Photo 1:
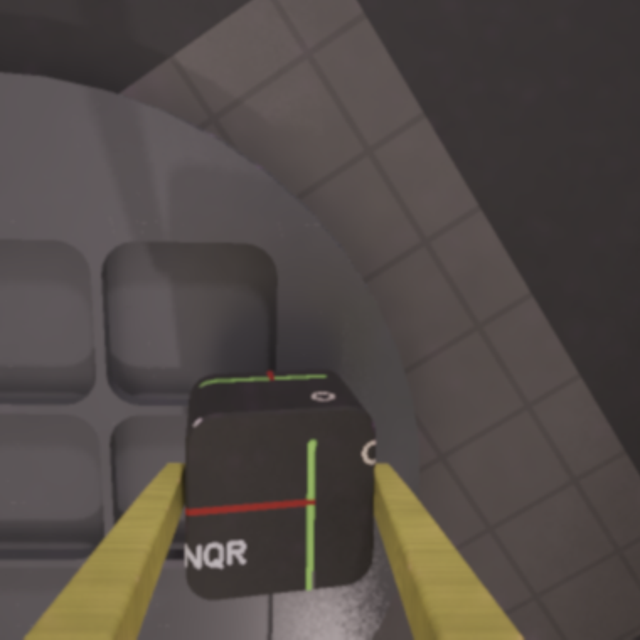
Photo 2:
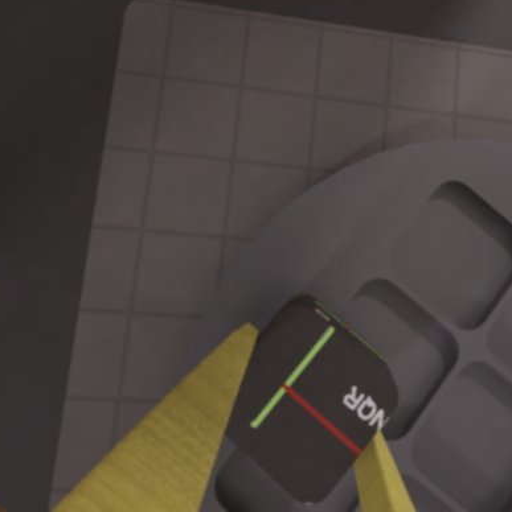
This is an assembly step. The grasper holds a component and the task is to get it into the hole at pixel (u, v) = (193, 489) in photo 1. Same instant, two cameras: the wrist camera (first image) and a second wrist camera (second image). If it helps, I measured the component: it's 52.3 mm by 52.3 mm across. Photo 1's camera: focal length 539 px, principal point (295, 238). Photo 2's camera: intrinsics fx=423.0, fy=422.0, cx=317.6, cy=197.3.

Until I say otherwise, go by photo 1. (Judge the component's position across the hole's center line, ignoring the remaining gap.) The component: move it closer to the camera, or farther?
Farther
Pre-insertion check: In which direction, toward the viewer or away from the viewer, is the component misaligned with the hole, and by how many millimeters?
Toward the viewer, 29 mm
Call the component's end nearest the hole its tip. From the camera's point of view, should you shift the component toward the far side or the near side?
The far side
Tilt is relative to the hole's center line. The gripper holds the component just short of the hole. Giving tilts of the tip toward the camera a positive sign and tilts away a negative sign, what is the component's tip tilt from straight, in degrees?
-8.0°
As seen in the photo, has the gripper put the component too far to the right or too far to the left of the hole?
It has put it too far to the right.
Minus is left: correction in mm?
-24 mm
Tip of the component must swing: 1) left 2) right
2
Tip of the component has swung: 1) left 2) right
1
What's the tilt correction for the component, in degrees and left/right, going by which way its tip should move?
7.1° right
